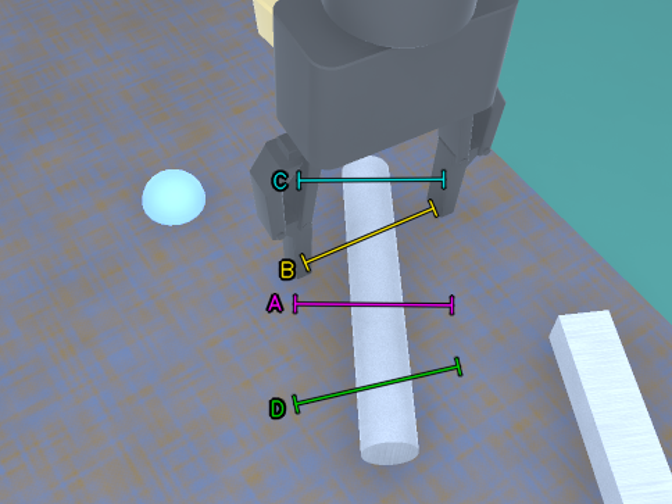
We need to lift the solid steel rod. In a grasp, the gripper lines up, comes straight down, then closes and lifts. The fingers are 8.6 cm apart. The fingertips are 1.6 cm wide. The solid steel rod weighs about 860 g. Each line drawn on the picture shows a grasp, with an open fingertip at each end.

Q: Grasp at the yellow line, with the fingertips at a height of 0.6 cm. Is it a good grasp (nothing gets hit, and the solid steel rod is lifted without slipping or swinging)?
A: No
